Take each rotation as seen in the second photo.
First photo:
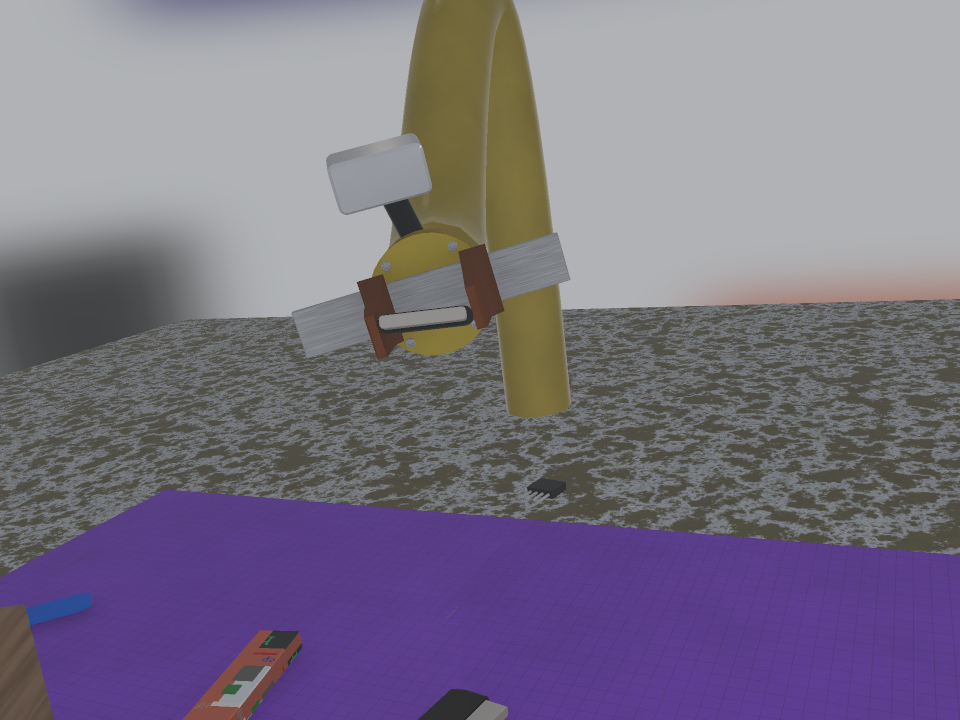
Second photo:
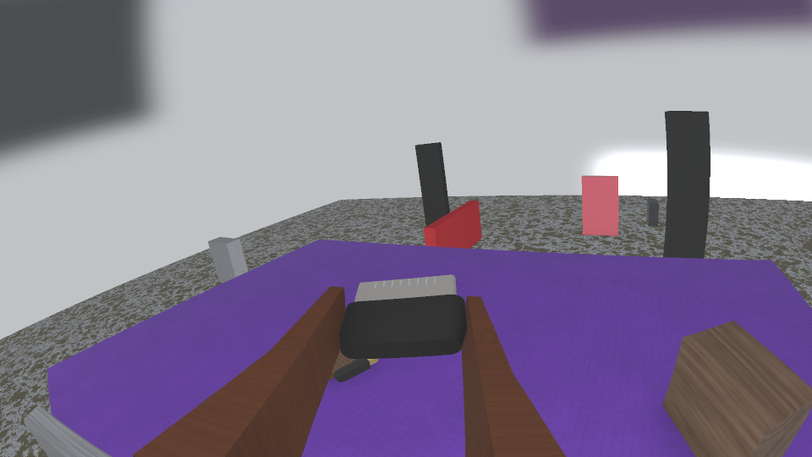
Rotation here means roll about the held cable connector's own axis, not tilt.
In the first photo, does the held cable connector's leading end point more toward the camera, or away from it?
toward
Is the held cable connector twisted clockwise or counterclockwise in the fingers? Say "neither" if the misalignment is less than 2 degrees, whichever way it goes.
counterclockwise
